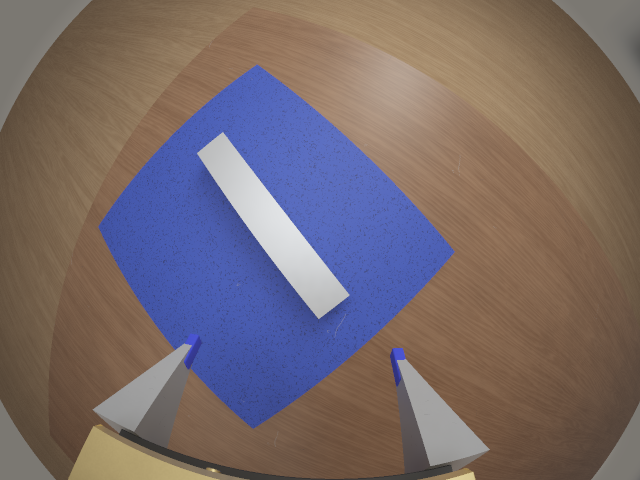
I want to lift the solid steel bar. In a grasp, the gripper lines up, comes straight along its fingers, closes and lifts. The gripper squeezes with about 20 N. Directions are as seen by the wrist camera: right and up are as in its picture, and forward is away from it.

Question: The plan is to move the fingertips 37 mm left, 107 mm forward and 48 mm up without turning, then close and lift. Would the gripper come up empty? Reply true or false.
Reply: true
